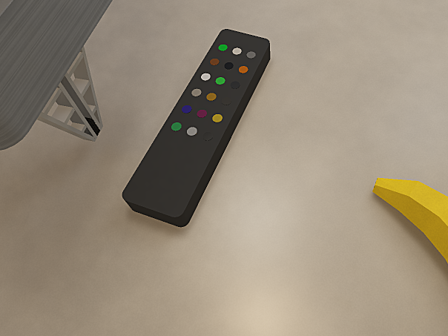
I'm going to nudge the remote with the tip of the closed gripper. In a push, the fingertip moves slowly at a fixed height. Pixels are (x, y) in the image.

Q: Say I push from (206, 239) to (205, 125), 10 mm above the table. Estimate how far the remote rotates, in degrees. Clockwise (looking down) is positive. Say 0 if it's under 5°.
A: 11
